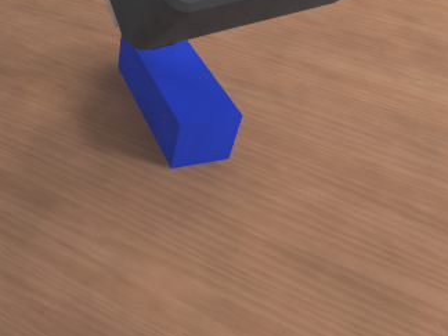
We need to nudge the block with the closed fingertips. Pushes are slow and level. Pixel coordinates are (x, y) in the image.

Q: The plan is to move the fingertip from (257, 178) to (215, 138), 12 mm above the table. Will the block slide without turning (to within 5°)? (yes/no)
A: yes
